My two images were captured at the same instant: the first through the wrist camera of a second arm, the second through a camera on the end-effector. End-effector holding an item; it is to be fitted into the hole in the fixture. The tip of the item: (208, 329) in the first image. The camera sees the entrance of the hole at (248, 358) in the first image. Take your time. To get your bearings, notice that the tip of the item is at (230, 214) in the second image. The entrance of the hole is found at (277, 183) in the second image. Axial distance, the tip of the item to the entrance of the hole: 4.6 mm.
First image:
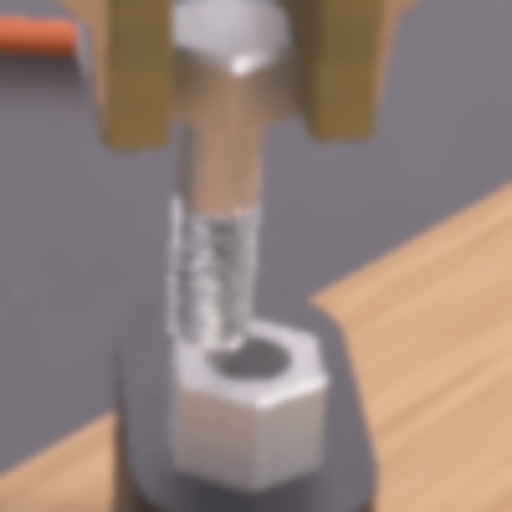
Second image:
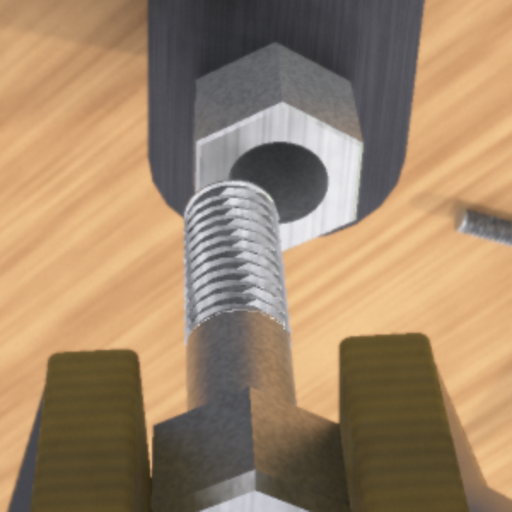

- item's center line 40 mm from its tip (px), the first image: (227, 37)
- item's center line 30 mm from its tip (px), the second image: (243, 441)
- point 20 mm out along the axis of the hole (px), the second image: (291, 309)
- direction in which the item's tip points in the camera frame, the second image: [-0.03, -0.54, 0.84]
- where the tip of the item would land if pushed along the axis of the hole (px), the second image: (229, 188)
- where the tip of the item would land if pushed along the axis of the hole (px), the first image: (207, 361)

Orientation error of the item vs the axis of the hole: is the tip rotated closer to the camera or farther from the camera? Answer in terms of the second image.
closer

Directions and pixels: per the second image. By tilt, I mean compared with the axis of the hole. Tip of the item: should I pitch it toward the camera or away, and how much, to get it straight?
Away, 3°

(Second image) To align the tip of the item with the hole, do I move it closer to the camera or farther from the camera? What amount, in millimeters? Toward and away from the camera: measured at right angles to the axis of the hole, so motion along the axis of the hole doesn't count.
0 mm

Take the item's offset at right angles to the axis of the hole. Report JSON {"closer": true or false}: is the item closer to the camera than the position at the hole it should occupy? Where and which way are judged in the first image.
{"closer": true}

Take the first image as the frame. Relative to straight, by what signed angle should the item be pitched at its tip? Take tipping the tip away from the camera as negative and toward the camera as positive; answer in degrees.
+3°

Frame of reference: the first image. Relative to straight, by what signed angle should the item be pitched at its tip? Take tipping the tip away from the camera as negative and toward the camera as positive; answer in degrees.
+3°
